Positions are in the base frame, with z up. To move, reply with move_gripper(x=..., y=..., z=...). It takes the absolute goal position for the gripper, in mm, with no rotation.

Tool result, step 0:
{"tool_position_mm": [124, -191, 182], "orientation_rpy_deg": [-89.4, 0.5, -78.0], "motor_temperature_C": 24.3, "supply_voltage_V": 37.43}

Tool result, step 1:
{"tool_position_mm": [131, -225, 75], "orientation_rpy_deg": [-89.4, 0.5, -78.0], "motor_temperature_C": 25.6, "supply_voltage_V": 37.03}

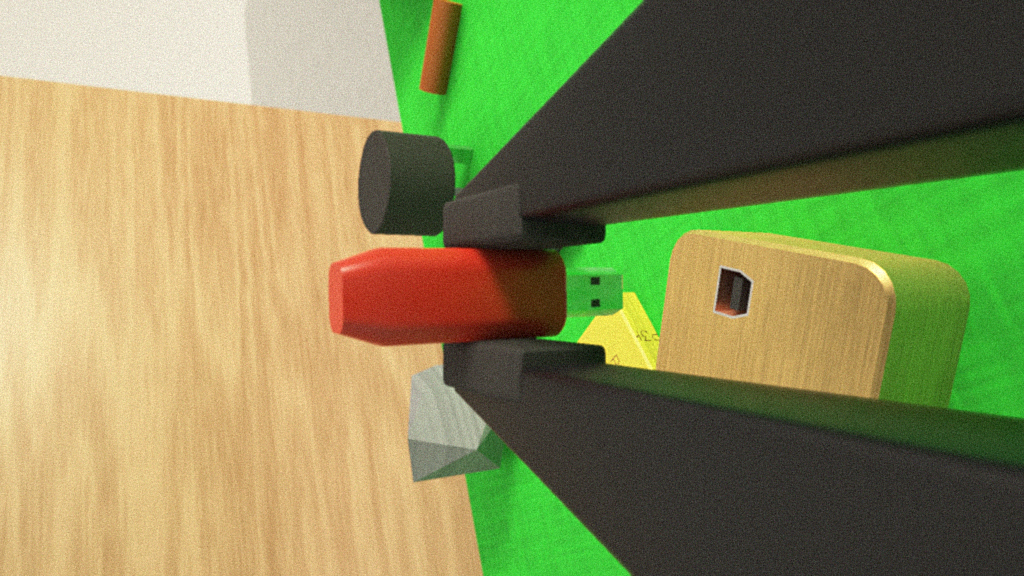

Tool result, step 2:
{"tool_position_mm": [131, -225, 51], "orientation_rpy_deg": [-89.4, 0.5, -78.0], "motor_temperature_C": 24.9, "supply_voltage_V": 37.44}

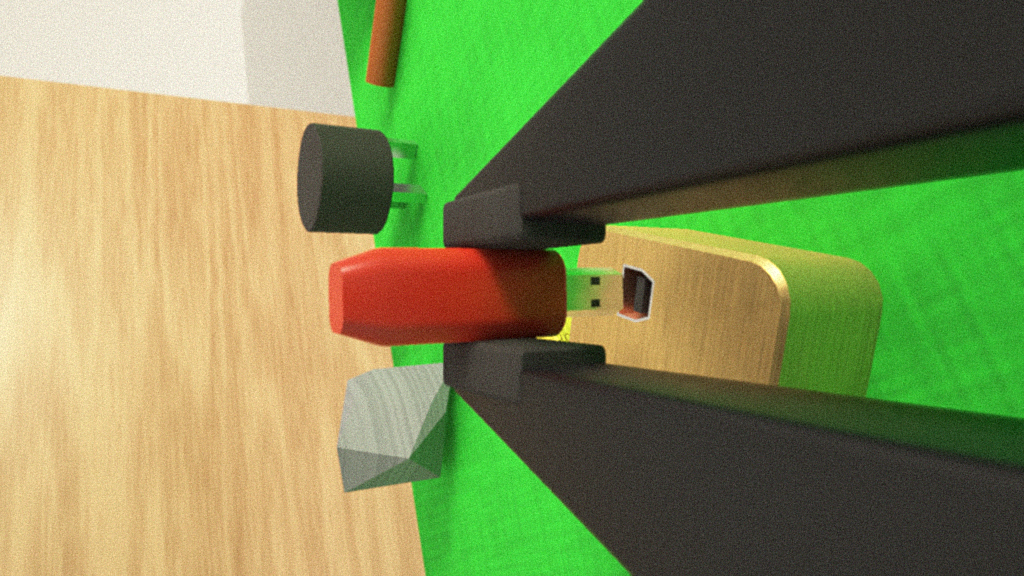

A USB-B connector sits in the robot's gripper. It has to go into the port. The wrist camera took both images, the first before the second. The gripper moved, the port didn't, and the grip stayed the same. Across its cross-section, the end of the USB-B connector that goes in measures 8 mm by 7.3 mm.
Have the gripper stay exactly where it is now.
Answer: move_gripper(x=131, y=-225, z=51)

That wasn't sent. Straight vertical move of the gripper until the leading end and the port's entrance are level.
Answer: move_gripper(x=131, y=-225, z=43)
